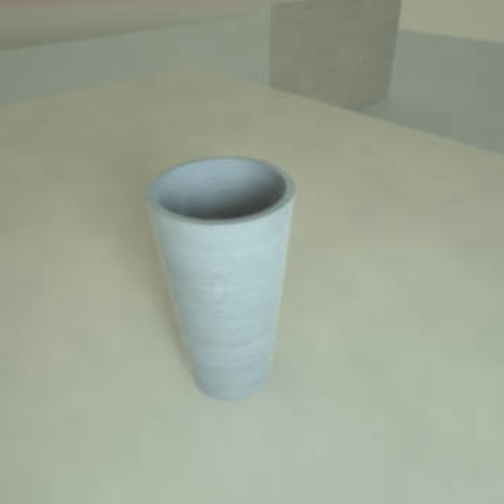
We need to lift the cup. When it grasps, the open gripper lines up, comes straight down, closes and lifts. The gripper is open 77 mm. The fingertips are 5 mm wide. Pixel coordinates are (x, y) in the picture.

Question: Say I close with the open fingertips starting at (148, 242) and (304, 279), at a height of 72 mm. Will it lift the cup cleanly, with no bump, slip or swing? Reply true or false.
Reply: true
